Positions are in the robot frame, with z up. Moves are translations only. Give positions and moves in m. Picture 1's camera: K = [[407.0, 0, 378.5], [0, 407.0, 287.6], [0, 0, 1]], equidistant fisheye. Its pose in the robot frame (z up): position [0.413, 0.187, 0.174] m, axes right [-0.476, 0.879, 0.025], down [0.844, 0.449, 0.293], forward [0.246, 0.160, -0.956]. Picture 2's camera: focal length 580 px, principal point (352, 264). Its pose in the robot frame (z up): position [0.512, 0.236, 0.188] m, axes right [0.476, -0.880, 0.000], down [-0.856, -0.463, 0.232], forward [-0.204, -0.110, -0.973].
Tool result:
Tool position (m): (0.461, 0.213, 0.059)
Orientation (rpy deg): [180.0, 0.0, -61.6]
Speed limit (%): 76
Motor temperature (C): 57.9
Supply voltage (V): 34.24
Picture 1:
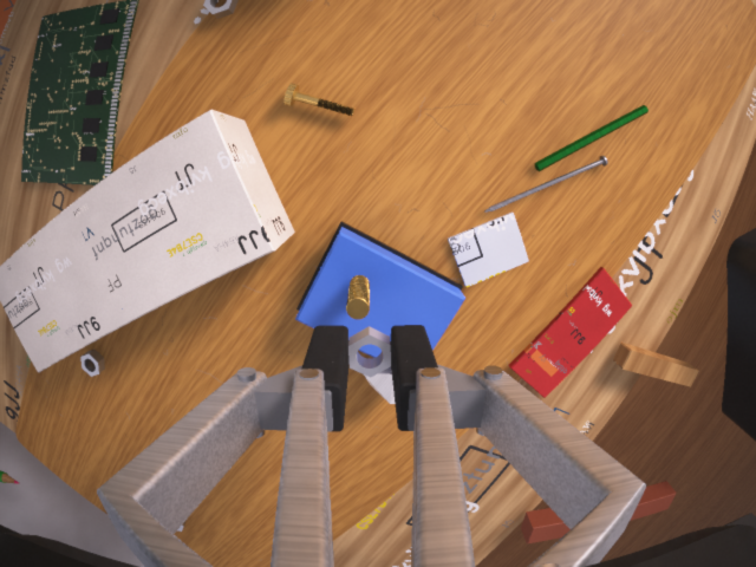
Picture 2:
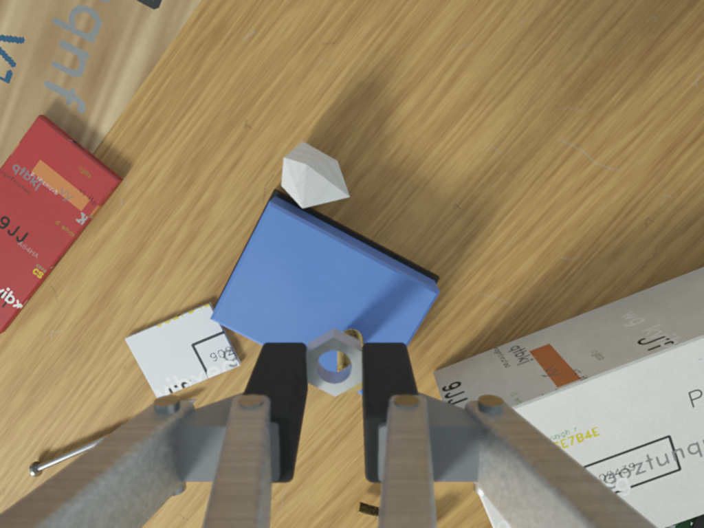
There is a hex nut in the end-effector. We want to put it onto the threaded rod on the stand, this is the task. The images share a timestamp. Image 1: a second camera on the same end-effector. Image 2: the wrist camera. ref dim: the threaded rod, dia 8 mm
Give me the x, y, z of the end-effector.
(0.461, 0.213, 0.059)

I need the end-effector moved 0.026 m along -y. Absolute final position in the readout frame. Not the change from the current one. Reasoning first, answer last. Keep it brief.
Now at (0.461, 0.213, 0.059)
Move by (0.000, -0.026, 0.000)
x: 0.461 + 0.000 = 0.461
y: 0.213 - 0.026 = 0.187
z: 0.059 + 0.000 = 0.059
=> (0.461, 0.187, 0.059)
